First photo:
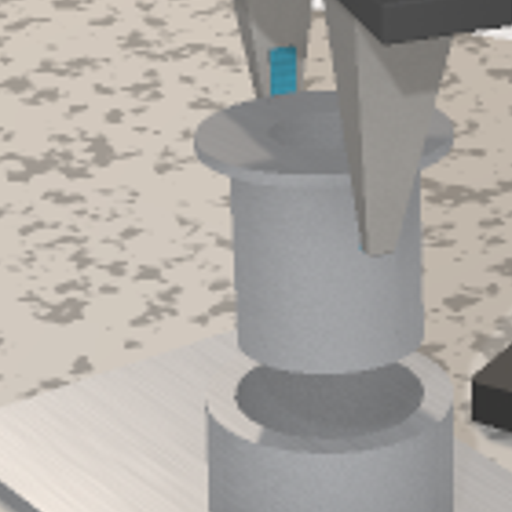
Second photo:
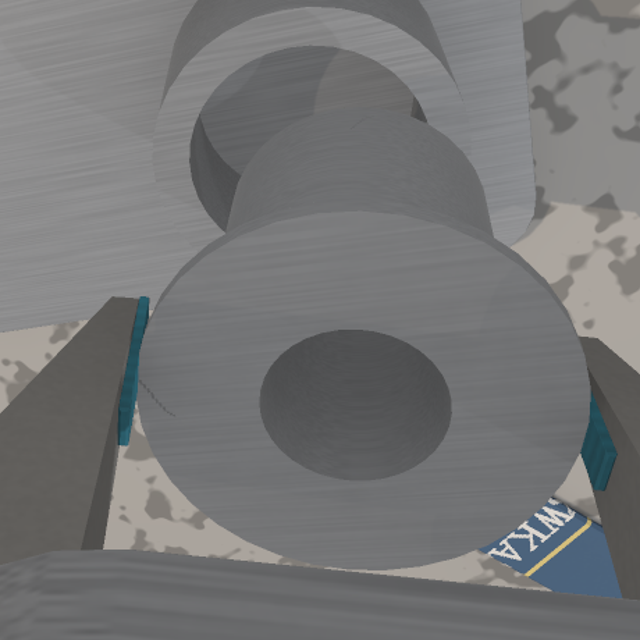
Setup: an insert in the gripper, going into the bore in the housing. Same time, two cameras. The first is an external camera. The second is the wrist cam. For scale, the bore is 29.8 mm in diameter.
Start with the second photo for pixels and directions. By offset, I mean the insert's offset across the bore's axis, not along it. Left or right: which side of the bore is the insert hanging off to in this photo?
right
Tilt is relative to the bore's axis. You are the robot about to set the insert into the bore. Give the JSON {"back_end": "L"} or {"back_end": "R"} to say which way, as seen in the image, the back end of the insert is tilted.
{"back_end": "L"}
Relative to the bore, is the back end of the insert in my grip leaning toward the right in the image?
No
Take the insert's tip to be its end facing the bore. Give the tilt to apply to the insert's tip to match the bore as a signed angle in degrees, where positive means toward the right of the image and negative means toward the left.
-4°
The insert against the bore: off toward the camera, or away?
away
